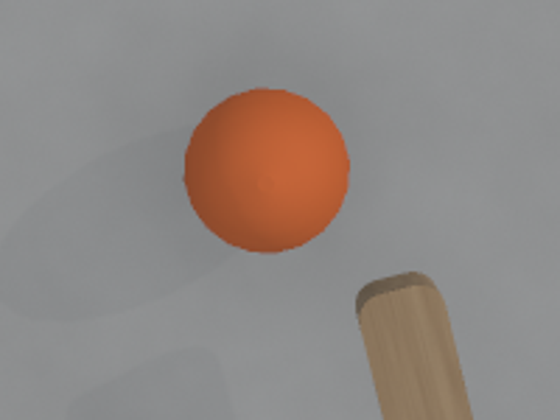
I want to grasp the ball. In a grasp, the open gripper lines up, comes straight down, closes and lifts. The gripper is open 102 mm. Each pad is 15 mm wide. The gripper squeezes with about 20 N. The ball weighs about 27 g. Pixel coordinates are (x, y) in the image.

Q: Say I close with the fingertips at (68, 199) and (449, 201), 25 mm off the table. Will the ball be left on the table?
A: No.
